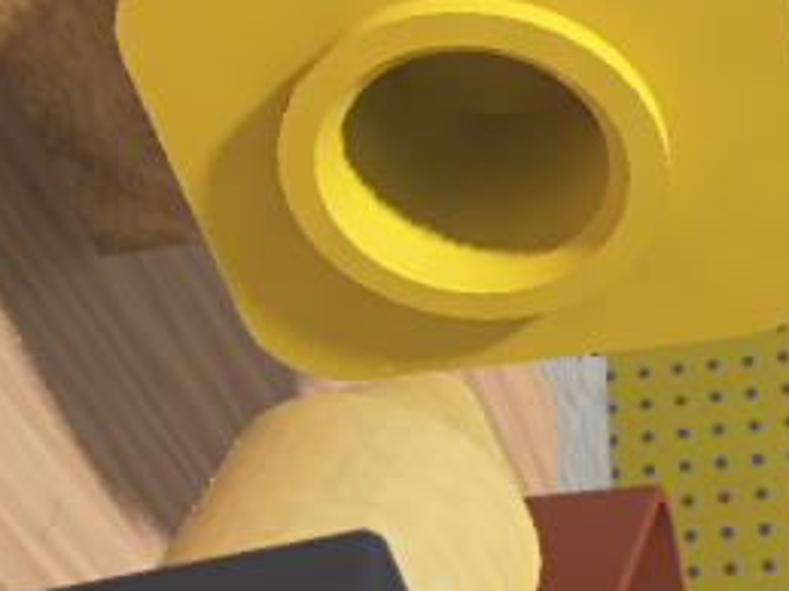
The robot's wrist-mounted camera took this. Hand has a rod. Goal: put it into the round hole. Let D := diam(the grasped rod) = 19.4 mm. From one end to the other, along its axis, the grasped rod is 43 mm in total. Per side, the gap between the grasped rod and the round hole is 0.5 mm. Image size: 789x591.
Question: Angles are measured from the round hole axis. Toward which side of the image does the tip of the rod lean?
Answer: Right
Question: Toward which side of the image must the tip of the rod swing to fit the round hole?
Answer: Left
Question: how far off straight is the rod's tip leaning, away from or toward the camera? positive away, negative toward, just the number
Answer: +6°
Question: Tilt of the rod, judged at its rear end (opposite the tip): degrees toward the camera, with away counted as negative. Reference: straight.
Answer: 6°
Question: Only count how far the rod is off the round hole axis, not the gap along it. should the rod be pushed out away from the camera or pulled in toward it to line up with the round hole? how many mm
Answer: pulled in toward the camera, 1.6 mm
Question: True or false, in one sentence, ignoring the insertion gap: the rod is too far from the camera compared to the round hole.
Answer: True, it is too far from the camera.
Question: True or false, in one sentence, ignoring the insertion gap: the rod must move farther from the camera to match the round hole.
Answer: False, it must not move farther from the camera.
